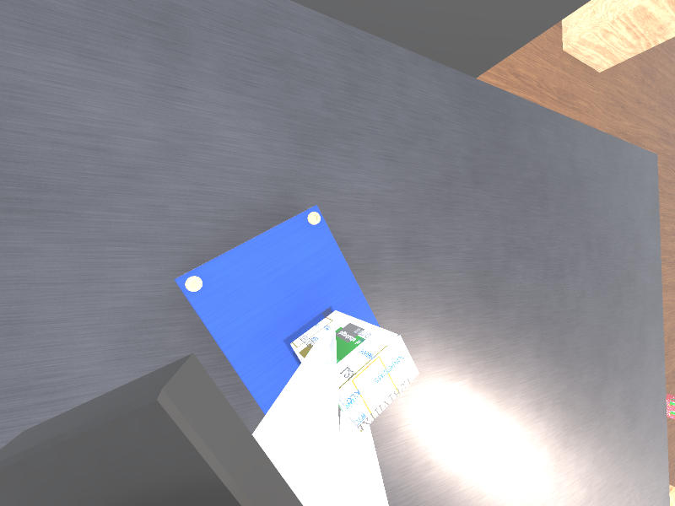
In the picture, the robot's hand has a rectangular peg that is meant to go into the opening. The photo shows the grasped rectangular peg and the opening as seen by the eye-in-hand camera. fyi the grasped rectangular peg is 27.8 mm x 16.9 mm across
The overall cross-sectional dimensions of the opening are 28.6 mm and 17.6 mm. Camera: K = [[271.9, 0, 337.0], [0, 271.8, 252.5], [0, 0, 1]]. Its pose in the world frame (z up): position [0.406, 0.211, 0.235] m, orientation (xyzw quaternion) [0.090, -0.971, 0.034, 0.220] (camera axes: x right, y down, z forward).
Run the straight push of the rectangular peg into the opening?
Yes. It's lined up and straight, so slide it straight in.
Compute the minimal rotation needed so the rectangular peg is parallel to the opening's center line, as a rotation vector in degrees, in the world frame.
[0, 0, 0]
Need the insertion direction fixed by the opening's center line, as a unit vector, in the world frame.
[0.00, 0.00, -1.00]
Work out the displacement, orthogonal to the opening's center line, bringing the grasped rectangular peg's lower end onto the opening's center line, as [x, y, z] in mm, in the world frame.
[0.2, 0.1, 0.0]
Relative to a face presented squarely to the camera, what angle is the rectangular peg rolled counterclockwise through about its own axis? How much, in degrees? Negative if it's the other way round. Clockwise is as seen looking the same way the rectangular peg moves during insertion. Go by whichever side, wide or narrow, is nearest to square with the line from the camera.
-22
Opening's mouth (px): (316, 337)
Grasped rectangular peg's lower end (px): (321, 340)
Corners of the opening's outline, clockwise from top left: (285, 340), (330, 307), (345, 334), (302, 368)
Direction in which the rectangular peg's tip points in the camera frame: [-0.43, 0.03, 0.90]
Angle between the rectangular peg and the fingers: 31 deg
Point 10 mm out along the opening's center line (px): (324, 342)
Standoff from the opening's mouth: 6.4 mm
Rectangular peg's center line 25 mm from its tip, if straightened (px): (344, 355)
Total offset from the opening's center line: 0.2 mm
